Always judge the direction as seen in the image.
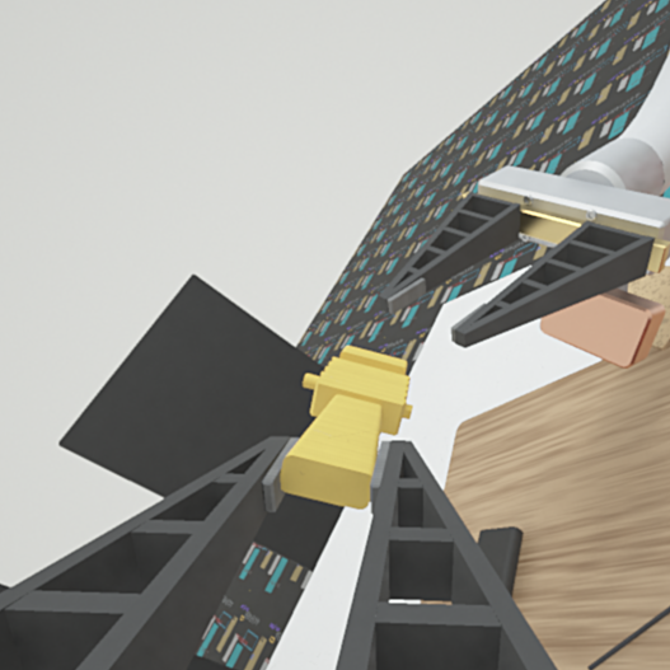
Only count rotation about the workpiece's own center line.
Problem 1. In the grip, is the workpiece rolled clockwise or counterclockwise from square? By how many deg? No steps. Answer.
clockwise, 13.9 degrees
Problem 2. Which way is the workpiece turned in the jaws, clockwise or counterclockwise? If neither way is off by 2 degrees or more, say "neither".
clockwise
